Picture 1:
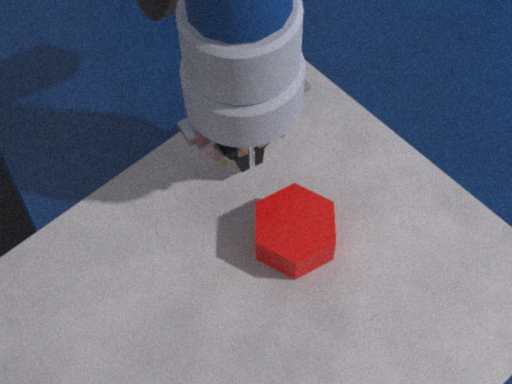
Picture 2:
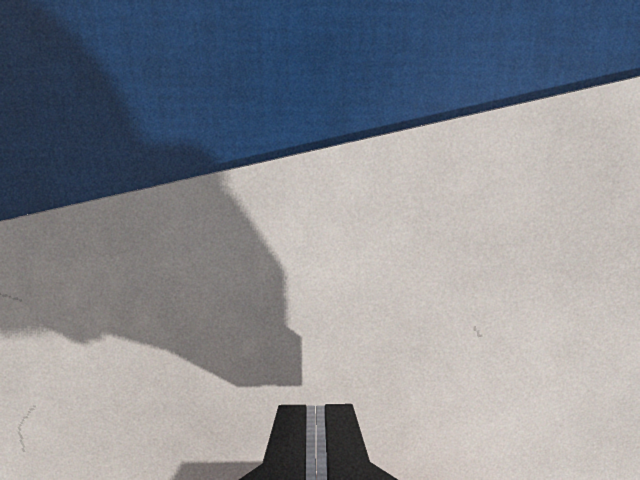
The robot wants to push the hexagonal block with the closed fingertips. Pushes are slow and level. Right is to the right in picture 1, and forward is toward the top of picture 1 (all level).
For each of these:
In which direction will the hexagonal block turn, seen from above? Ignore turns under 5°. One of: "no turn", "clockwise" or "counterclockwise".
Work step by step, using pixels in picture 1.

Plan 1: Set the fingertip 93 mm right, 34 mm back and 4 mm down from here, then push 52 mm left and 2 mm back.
Center of mass: (294, 231)
Path: (381, 202) to (306, 206)
Looking along the push, its line passes 20 mm right of the center of mass.
Pushing on the right turns it counterclockwise.
Answer: counterclockwise
